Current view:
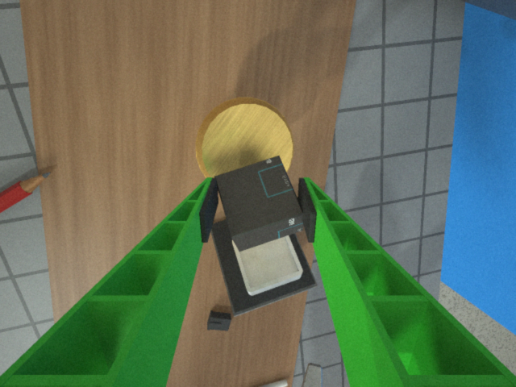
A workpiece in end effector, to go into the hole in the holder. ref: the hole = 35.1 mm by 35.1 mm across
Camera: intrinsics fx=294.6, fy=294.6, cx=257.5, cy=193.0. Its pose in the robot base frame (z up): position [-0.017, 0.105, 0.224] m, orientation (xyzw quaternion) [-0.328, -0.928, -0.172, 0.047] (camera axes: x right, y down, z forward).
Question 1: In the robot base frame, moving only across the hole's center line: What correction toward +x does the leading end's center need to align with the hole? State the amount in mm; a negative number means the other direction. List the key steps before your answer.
Move to the right ≈ 0.7 mm, along [-0.83, 0.52, 0.18]
Move away from the viewer ≈ -2.1 mm, along [-0.48, -0.52, -0.71]
x: 0.7 × -0.83 + -2.1 × -0.48 = 0.4 mm
Answer: 0.4
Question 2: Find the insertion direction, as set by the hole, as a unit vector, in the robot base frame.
[0.28, 0.68, -0.68]
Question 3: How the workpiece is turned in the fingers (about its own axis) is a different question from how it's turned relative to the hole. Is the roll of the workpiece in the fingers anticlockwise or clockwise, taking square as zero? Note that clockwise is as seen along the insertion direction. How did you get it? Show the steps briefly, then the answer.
Across its leading end, its midline runs from (232, 222) to (290, 202)
Square in the fingers, that would run from (231, 213) to (291, 211)
So it's rolled about 18° anticlockwise
Answer: Anticlockwise
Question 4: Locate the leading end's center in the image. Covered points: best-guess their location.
(261, 212)
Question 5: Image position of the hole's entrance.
(266, 255)
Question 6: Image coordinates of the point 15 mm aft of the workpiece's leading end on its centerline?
(258, 199)
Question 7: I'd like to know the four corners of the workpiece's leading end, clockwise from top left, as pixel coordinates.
(224, 196), (279, 178), (301, 230), (240, 250)
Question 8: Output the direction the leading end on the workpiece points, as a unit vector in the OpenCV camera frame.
[0.10, 0.45, 0.89]
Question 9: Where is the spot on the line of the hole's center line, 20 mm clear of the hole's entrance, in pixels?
(265, 246)
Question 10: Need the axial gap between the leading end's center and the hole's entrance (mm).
69.3
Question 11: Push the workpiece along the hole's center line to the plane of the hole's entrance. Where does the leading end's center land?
(265, 252)
